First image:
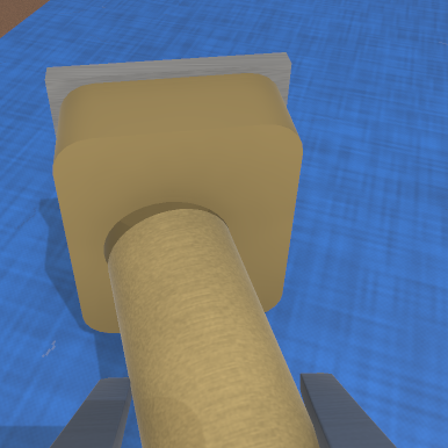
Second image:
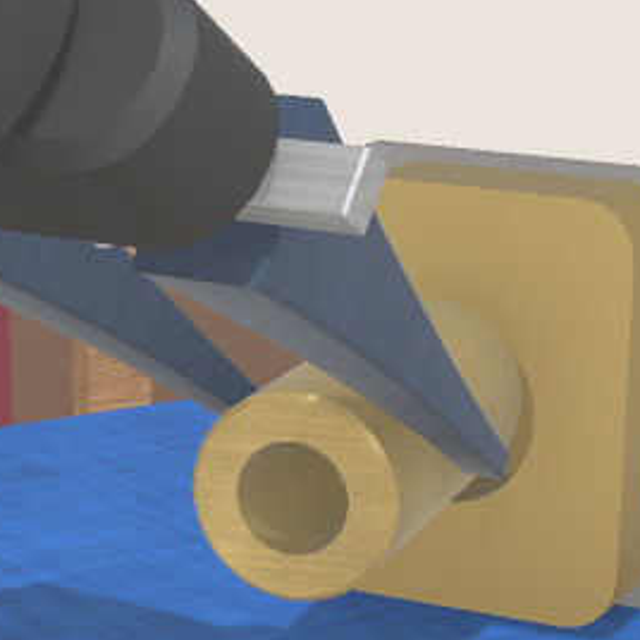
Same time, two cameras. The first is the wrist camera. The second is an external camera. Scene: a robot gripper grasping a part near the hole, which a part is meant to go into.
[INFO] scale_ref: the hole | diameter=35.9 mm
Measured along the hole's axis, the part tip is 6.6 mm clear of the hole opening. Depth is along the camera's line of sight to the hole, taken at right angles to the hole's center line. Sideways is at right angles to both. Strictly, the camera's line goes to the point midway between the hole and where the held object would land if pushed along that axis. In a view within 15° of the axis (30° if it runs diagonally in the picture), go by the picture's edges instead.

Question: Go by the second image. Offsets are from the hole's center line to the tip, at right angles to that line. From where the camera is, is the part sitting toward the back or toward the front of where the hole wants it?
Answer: front

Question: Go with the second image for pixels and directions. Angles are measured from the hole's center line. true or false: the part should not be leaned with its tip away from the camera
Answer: true

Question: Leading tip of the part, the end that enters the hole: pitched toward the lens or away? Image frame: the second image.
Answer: Away

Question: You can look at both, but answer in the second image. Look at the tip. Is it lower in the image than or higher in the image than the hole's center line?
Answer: Higher

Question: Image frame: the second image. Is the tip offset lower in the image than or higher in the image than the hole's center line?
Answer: Higher

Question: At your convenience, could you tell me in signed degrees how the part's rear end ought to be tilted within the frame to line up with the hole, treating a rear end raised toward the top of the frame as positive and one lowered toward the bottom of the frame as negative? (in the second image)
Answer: +4.3°

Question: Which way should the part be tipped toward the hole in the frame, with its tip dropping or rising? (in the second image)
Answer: dropping
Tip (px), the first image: [171, 254]
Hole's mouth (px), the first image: [168, 247]
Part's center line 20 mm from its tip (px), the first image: [190, 318]
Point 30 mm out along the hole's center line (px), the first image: [178, 344]
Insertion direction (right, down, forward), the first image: [-0.14, -0.59, 0.79]
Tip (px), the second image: [432, 391]
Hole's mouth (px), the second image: [445, 408]
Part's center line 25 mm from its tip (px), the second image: [391, 422]
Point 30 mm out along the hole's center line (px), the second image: [373, 444]
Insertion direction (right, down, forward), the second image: [0.41, -0.30, 0.86]
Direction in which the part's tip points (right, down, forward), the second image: [0.27, -0.31, 0.91]
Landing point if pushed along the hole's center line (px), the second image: [447, 384]
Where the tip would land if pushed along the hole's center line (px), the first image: [169, 236]

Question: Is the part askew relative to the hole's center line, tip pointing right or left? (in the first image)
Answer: Left
